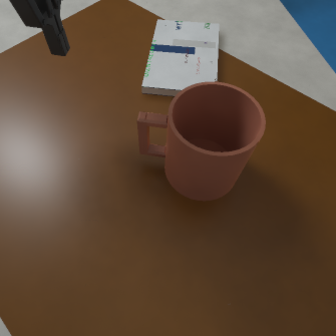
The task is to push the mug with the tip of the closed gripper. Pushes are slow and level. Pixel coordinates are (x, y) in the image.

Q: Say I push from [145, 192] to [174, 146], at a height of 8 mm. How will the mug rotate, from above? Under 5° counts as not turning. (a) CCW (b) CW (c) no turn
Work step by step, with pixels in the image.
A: In the image, it goes mostly up.
The center of mass is at [200, 148]. Projected to the push's height, it's at [196, 163].
The push's line passes left of the center of mass.
Pushing up, left of the center of mass, turns it clockwise.
Answer: b
